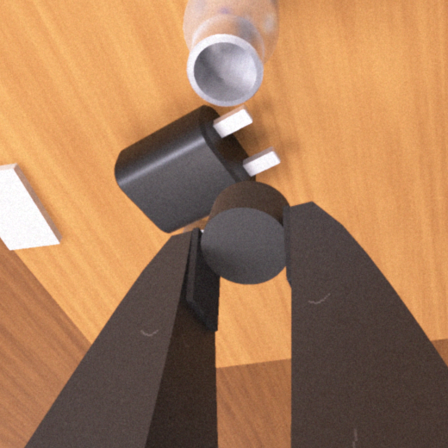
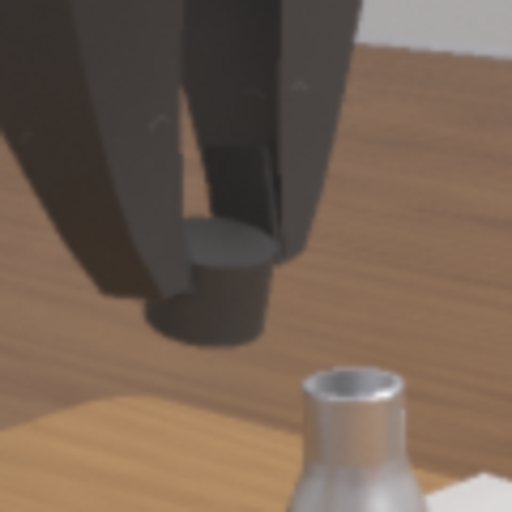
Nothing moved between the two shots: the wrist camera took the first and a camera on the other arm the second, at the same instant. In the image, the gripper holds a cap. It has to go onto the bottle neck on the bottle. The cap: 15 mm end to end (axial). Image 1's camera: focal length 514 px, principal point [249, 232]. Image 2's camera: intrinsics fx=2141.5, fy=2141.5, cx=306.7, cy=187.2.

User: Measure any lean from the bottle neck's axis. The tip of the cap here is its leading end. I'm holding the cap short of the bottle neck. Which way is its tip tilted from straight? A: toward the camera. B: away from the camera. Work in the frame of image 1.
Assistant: B

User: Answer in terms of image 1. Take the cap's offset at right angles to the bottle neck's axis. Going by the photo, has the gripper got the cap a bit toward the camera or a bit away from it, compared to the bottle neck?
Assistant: A bit away from the camera, 37 mm.

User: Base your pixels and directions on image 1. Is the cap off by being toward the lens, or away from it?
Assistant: Away from the lens, 37 mm.

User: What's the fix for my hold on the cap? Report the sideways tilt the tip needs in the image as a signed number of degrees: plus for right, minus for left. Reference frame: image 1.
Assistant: -6°

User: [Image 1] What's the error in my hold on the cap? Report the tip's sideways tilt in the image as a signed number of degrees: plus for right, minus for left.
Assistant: 6°

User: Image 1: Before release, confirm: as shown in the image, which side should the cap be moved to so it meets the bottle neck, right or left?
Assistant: Left

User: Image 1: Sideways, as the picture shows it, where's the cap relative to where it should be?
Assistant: Too far right

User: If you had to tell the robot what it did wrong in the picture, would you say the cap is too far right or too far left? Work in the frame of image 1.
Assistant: I'd say it's too far right.
